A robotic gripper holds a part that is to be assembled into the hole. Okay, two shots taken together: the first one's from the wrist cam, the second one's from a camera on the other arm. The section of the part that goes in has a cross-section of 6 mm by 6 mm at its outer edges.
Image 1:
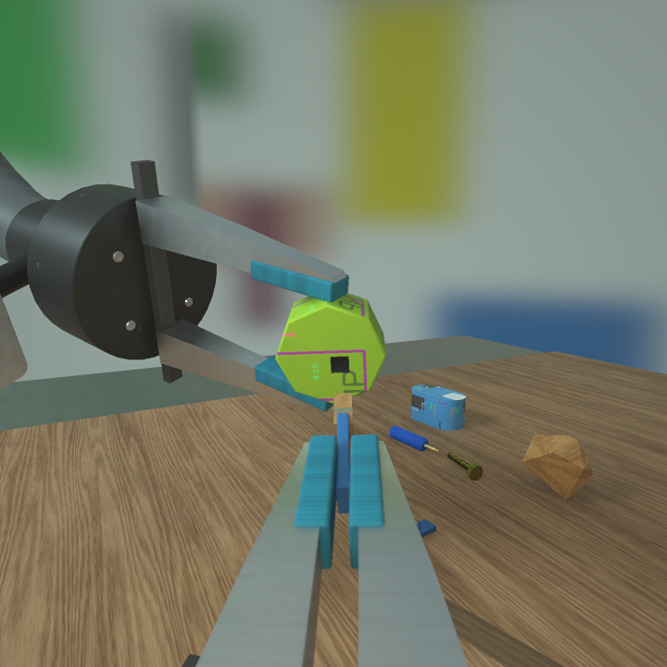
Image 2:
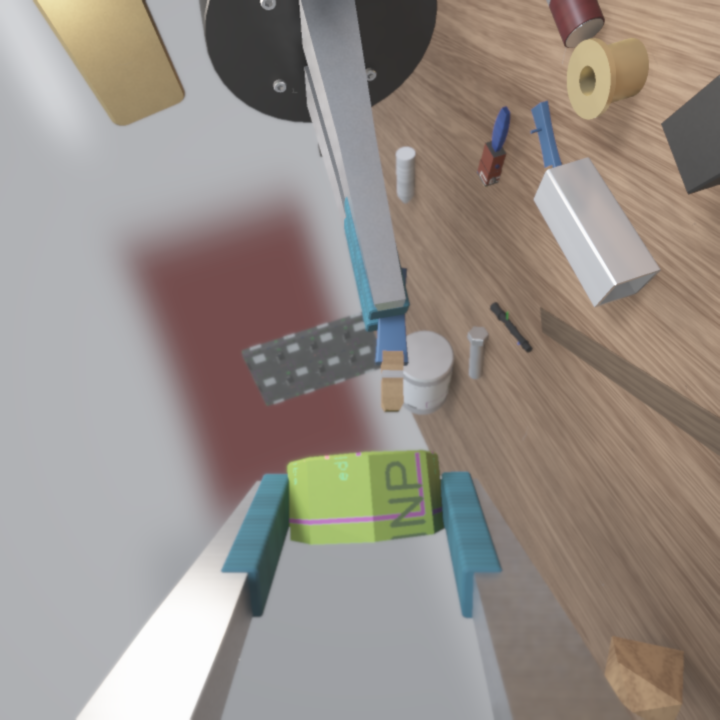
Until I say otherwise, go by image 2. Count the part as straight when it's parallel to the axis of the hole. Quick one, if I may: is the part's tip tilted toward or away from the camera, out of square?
Toward

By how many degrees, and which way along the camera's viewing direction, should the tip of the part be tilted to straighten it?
2° away from the camera

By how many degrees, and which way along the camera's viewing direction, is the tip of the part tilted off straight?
2° toward the camera

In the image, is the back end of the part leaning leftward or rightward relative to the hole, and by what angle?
Rightward, 5°

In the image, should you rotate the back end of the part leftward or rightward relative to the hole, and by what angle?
Leftward, 5°

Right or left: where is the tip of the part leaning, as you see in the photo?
left

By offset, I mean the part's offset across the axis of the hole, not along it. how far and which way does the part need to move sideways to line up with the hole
6.2 mm left

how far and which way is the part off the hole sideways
6.2 mm right

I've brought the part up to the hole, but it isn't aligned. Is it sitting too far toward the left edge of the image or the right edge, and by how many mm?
The right edge, 6.2 mm

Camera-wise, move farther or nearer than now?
Nearer
